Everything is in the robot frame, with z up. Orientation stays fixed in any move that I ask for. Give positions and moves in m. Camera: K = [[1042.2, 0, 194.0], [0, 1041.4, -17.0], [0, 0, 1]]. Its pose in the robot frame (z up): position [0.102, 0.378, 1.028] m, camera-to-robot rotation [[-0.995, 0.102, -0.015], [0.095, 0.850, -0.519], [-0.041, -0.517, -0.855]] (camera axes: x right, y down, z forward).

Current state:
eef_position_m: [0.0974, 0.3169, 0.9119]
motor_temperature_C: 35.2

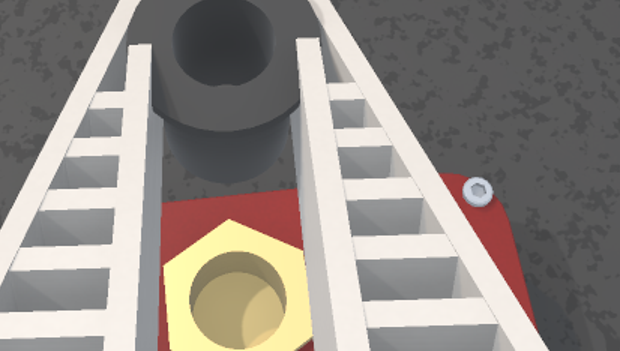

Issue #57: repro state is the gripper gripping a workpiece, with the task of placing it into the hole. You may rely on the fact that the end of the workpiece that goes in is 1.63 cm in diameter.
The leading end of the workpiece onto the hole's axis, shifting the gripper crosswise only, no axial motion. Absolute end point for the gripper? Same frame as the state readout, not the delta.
[0.0964, 0.3169, 0.9119]

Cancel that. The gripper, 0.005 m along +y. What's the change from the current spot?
[0.0000, 0.0050, 0.0000]

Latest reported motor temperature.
35.2 C
